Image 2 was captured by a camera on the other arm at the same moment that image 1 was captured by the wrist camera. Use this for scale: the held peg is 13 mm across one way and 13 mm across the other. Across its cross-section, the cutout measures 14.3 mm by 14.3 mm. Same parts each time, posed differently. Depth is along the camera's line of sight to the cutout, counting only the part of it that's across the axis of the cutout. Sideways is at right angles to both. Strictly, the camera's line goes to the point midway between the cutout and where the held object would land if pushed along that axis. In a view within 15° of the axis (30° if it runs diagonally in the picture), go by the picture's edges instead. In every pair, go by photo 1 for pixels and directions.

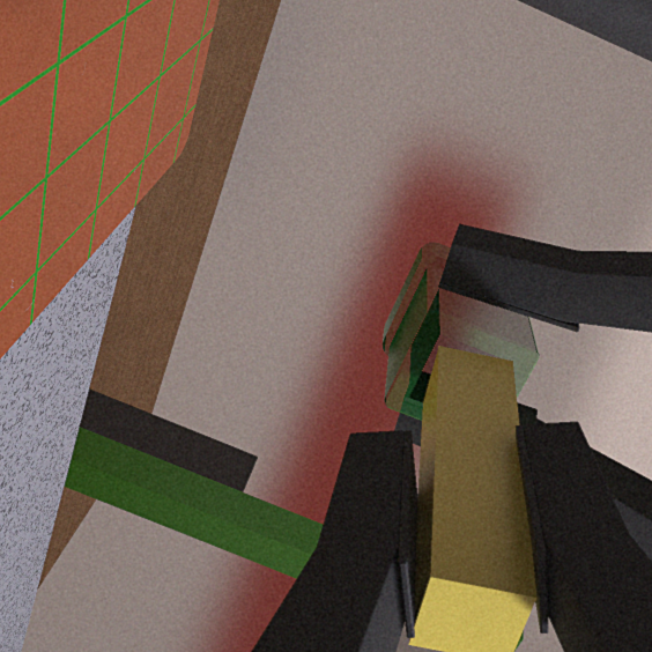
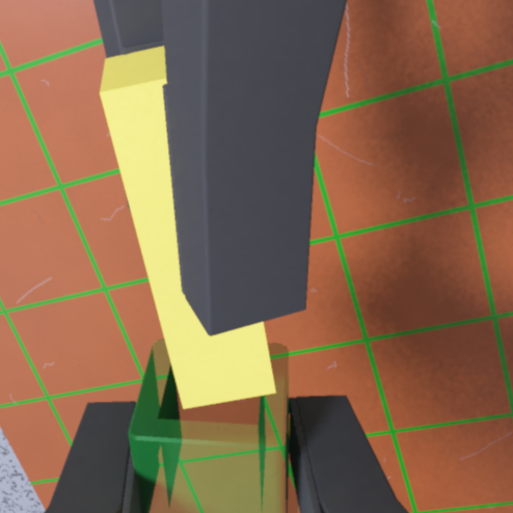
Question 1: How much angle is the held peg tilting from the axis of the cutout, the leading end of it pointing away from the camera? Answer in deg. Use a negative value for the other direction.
-6
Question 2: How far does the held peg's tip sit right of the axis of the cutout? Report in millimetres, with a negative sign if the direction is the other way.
1.1
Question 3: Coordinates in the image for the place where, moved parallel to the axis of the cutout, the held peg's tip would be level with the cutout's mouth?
[466, 371]
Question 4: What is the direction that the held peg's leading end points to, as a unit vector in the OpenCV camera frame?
[0.07, -0.47, 0.88]
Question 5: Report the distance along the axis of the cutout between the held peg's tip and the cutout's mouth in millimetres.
3.6 mm

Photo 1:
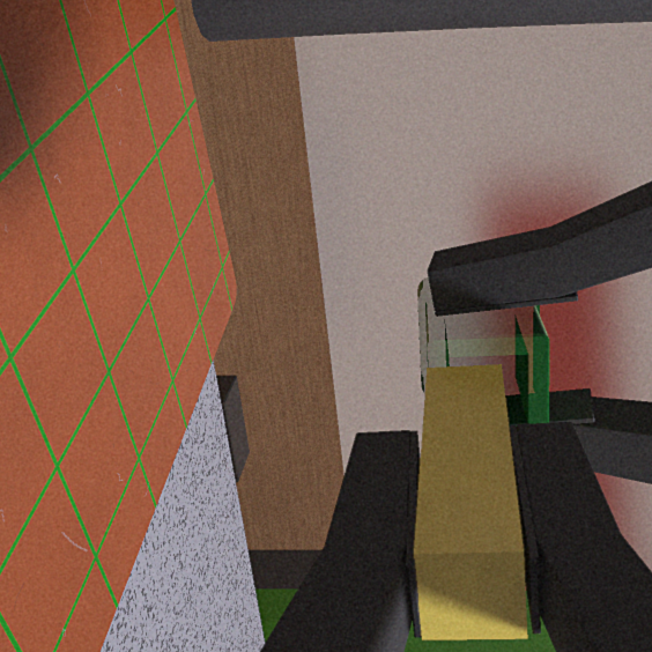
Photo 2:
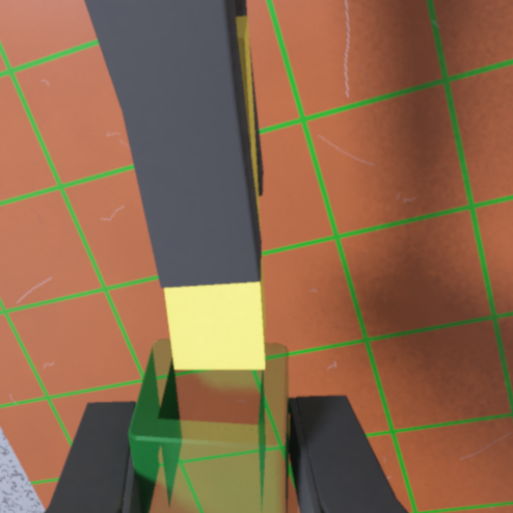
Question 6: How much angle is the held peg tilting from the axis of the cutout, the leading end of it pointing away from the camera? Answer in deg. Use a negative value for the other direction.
-1
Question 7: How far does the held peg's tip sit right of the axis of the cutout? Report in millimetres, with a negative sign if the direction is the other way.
-4.3
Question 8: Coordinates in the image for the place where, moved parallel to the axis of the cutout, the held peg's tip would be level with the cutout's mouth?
[464, 386]
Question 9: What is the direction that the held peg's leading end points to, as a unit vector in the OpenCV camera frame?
[0.07, -0.32, 0.95]
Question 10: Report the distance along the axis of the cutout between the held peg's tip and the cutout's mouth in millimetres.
4.8 mm

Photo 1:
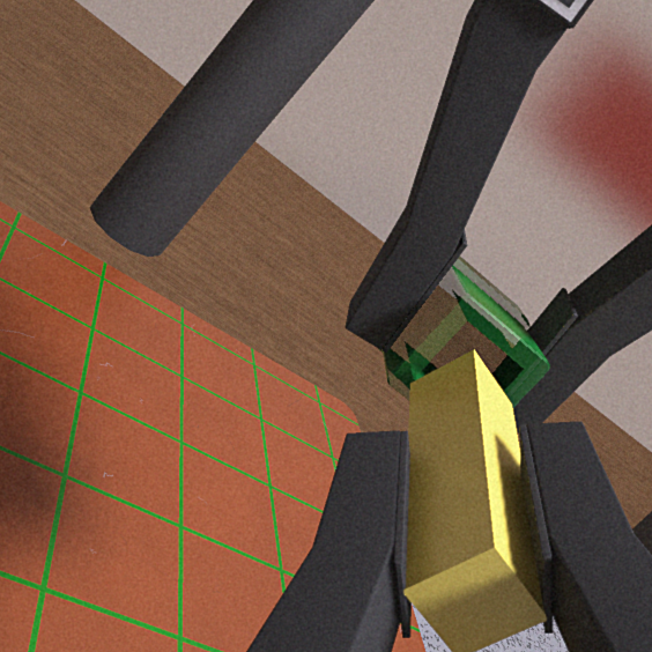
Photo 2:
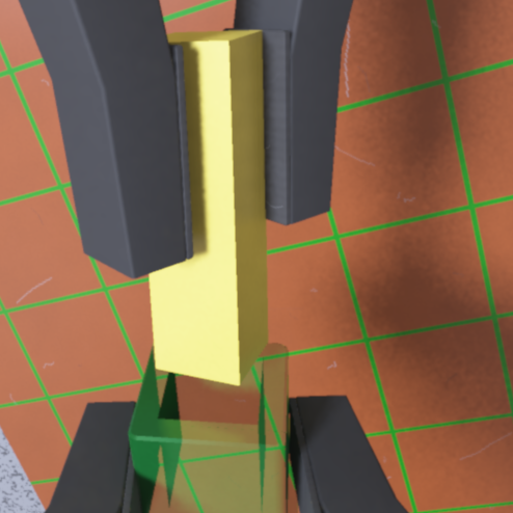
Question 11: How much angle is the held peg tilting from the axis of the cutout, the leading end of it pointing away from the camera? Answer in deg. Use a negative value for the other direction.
-5
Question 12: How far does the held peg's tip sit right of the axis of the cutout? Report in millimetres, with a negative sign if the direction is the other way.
-2.7
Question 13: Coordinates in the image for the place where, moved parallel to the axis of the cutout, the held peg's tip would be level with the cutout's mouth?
[458, 385]
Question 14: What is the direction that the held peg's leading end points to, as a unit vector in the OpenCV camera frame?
[0.04, -0.36, 0.93]
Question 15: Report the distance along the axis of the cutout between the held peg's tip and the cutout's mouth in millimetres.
3.6 mm
